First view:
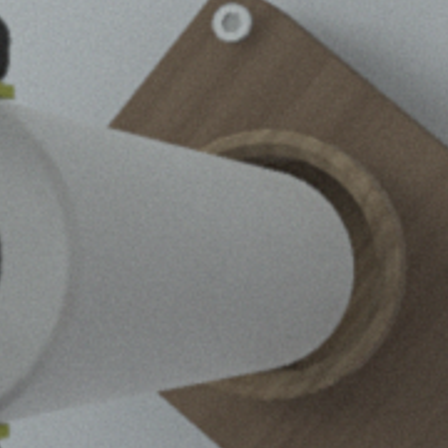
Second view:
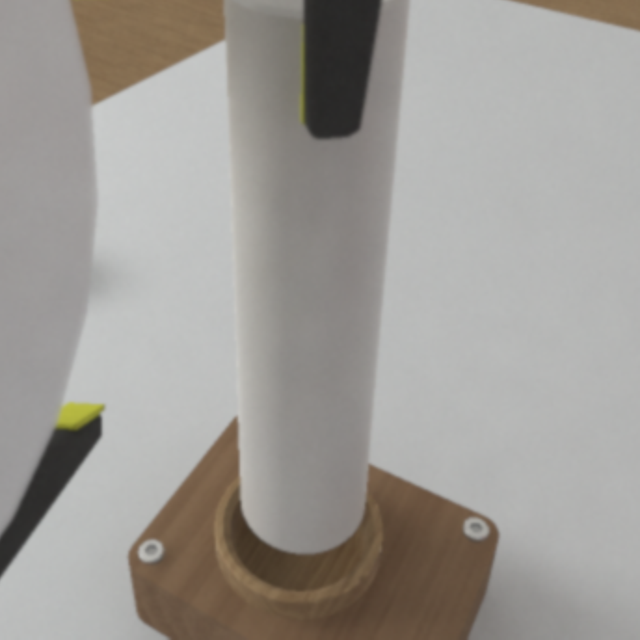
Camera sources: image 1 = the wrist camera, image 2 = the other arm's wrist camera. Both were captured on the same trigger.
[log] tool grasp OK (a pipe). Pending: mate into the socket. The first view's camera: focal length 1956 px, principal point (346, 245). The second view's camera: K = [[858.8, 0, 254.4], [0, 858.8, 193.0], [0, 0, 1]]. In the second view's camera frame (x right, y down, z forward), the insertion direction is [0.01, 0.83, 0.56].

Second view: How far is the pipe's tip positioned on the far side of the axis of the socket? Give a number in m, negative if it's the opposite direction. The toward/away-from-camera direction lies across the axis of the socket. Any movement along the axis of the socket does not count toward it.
-0.0005
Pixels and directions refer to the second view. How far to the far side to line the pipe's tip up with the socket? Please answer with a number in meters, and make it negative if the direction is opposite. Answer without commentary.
0.0005
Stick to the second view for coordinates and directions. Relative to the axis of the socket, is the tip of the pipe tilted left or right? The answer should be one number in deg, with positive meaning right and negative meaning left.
0
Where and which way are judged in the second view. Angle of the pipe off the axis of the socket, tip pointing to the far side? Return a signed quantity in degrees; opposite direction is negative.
0
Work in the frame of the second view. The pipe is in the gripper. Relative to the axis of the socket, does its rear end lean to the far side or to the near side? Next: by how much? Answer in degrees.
0 degrees
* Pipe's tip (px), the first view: (255, 269)
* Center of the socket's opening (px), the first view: (265, 264)
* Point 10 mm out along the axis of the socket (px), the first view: (249, 264)
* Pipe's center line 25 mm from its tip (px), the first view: (210, 268)
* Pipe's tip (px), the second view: (302, 498)
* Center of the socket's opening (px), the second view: (298, 522)
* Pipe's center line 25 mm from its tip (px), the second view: (304, 422)
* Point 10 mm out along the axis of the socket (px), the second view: (299, 495)
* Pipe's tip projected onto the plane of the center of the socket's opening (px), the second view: (302, 524)
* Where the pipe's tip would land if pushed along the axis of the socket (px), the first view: (270, 269)
